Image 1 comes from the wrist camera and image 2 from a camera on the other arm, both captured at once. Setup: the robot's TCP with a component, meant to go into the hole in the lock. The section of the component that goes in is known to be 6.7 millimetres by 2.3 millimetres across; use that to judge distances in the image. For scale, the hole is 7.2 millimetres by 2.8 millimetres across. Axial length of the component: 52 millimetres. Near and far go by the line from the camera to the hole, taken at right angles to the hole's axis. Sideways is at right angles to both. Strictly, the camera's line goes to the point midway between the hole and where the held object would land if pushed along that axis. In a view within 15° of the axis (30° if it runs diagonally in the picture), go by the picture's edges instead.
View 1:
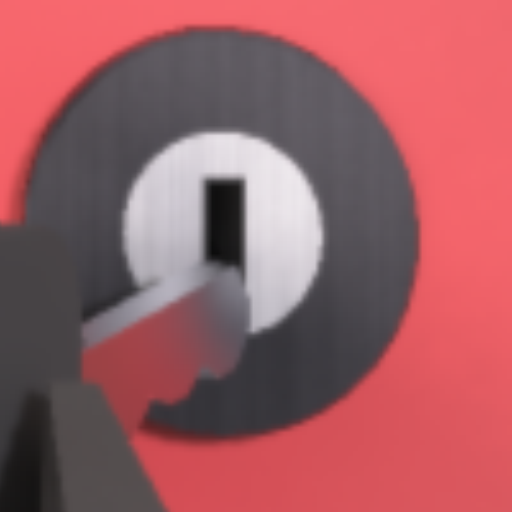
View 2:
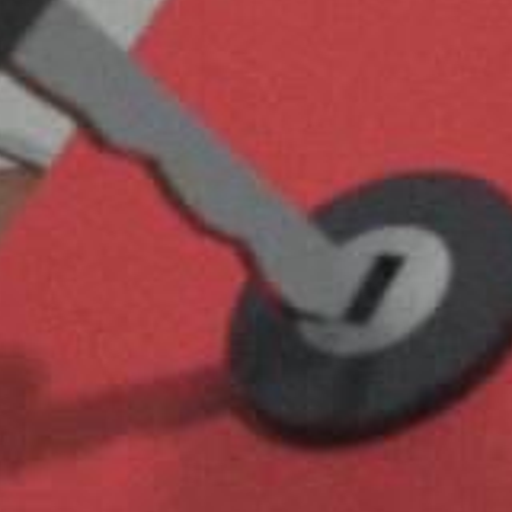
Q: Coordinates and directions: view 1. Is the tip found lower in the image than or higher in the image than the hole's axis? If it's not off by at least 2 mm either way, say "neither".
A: Lower
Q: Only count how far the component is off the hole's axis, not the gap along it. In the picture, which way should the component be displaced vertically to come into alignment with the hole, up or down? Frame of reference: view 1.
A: Up
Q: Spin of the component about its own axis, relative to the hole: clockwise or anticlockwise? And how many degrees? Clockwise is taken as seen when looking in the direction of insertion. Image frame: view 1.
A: 0°
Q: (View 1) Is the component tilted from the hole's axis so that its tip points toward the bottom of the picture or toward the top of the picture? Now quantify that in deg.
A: Down, 1°
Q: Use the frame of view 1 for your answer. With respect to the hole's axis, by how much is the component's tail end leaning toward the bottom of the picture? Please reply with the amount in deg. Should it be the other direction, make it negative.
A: -1
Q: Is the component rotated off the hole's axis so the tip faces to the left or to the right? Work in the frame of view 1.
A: Right
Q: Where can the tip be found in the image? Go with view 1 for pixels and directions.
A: (232, 311)
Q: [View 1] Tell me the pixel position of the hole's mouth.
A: (222, 233)
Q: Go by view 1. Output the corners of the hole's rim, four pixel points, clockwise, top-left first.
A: (201, 175), (244, 176), (244, 292), (201, 291)
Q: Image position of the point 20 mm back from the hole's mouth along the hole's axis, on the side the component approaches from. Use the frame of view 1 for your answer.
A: (270, 308)
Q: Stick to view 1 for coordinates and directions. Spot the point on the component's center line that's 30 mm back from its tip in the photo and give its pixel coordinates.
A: (52, 421)
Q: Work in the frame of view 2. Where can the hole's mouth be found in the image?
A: (372, 289)
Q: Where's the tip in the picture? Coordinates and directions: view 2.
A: (336, 311)
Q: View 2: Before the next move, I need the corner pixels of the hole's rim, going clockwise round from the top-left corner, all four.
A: (379, 252), (408, 256), (366, 328), (337, 323)
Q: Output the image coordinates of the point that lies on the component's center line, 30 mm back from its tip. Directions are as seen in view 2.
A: (26, 29)
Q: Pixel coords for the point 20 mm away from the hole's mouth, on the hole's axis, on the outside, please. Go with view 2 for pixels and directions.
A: (257, 100)
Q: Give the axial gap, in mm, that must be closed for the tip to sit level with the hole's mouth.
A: 2.5 mm
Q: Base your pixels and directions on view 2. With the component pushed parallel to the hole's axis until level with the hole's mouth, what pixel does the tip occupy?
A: (350, 332)
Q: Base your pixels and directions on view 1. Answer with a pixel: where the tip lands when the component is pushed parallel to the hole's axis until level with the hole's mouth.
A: (226, 301)
